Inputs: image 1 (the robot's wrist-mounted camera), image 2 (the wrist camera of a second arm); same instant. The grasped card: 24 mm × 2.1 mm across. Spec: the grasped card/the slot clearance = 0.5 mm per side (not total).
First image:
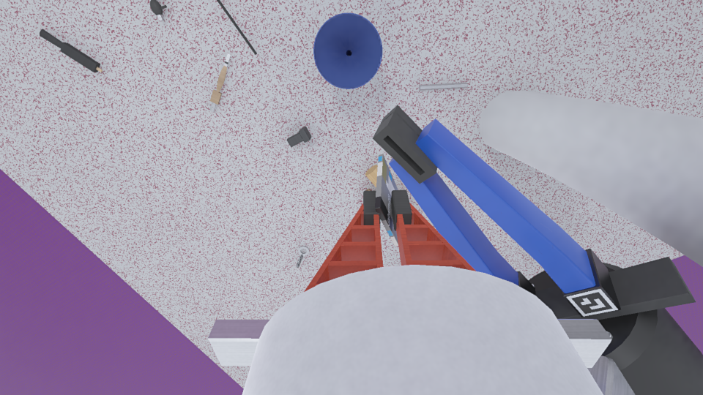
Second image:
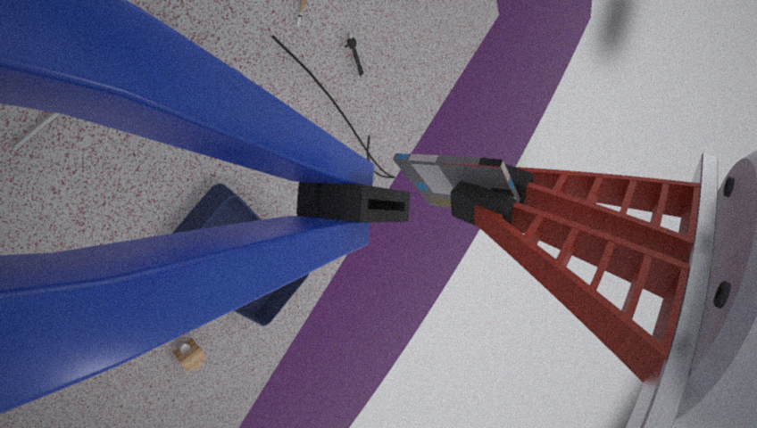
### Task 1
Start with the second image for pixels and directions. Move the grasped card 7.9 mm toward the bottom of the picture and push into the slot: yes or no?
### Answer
No. Tilt the grasped card's rear end 3° toward the top of the picture and 12° away from the viewer, pivoting on its leading end. Turn it 28° anticlockwise, as seen from its rear end. Then make that move, and slide it straight in.
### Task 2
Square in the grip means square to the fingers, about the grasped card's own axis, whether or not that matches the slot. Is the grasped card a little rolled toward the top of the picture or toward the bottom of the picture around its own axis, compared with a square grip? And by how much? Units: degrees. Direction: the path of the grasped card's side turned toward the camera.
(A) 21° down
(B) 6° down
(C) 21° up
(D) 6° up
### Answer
A
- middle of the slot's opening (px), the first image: (404, 155)
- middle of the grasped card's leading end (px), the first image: (389, 174)
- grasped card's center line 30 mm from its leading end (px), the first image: (387, 224)
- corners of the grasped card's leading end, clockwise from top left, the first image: (378, 154), (383, 153), (399, 191), (394, 192)
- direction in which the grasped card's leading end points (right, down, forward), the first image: [0.10, -0.71, 0.70]
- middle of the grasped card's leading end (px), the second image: (413, 180)
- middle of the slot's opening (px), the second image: (388, 205)
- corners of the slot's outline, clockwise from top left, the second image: (368, 198), (405, 202), (404, 211), (367, 209)
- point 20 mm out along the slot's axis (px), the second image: (450, 210)
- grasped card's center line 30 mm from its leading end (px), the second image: (507, 190)
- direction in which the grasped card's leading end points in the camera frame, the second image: [-0.75, -0.13, 0.64]
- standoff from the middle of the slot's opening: 7.7 mm
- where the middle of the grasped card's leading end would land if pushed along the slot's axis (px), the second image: (389, 179)
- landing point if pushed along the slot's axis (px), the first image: (392, 165)
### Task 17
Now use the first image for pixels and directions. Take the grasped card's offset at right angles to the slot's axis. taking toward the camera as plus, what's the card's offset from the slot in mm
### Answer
-7.0 mm
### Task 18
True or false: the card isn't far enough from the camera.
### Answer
False
